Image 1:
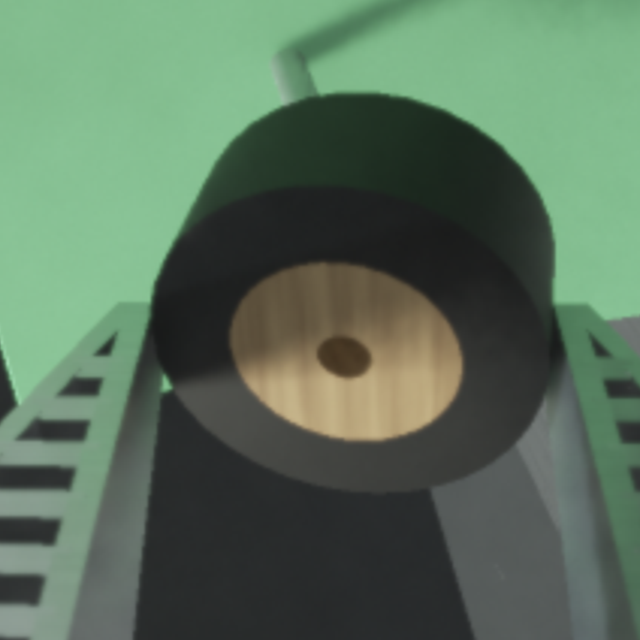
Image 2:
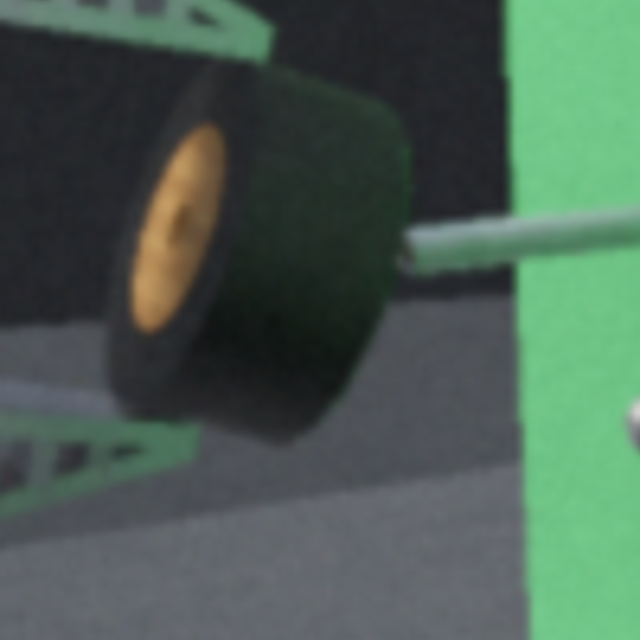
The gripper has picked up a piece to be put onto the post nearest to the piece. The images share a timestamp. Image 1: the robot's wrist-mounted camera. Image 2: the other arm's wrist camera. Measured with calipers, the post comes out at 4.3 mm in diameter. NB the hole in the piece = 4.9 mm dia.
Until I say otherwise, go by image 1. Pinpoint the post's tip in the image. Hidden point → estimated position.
(342, 206)

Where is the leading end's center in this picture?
(374, 247)

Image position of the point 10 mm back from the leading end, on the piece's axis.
(356, 312)

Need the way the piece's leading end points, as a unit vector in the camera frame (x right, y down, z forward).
[0.16, -0.69, 0.71]

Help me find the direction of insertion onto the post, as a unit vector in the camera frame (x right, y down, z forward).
[-0.26, -0.73, 0.63]

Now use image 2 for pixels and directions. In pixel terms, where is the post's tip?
(400, 252)

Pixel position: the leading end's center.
(328, 275)

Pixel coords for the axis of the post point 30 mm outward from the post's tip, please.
(97, 284)

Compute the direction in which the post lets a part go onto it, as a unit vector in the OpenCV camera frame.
[0.96, -0.10, 0.25]

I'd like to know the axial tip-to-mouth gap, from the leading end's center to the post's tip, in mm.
7.5 mm

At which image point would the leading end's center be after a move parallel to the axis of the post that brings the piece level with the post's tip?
(402, 267)

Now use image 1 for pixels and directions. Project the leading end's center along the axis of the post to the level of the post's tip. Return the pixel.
(356, 200)

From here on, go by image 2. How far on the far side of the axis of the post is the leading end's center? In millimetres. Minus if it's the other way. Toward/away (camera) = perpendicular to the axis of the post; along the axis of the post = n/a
-0.2

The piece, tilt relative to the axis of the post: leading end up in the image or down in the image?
down

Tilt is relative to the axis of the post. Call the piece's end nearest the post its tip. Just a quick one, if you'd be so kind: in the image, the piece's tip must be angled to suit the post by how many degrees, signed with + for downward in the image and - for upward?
-22°

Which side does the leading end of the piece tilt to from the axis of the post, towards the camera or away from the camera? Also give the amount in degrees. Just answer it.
away, 10 deg

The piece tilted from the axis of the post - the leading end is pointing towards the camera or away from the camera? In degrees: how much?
away, 10 deg

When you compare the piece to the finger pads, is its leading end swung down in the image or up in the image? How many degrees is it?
down, 10 deg

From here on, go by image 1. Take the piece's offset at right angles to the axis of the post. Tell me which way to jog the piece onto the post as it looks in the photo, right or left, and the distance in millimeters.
Left, 1.5 millimeters

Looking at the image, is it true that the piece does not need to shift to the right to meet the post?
Yes

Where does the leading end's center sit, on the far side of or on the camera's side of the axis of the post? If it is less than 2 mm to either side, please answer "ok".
ok
